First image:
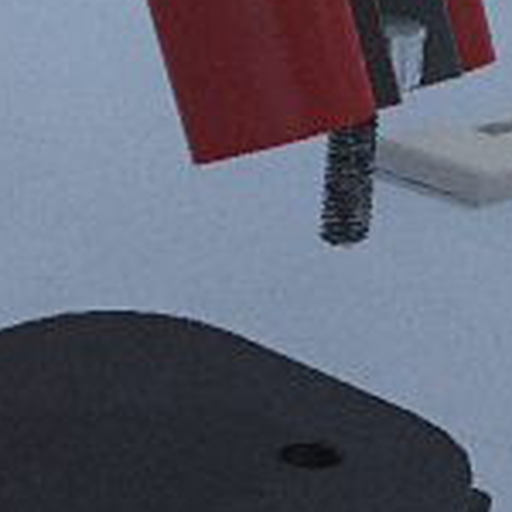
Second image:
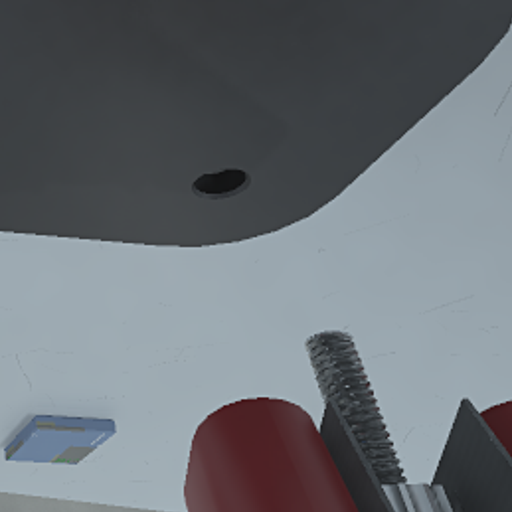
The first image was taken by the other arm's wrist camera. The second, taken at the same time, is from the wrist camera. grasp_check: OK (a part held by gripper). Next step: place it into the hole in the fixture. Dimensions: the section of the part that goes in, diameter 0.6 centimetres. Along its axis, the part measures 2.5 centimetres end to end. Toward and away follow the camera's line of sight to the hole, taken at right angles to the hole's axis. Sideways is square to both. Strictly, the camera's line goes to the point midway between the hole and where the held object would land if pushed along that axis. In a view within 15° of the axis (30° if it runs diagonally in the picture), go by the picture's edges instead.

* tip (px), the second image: [327, 339]
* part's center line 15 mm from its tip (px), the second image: [373, 466]
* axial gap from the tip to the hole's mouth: 25 mm
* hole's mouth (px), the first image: [309, 452]

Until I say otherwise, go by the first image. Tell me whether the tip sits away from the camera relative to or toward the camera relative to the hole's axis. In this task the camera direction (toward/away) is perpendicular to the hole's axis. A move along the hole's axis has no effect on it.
away

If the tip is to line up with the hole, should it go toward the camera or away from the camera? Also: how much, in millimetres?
toward, 7 mm

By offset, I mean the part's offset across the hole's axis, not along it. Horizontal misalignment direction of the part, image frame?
right

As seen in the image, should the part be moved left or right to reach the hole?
Left
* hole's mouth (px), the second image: [221, 184]
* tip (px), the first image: [344, 239]

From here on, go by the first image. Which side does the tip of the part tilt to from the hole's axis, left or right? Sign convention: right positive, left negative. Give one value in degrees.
+2

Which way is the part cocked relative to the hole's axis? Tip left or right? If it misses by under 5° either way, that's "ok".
ok
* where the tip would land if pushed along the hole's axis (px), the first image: [324, 428]
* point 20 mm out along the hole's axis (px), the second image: [257, 312]
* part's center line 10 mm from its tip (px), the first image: [350, 155]
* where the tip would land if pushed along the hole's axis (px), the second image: [272, 176]
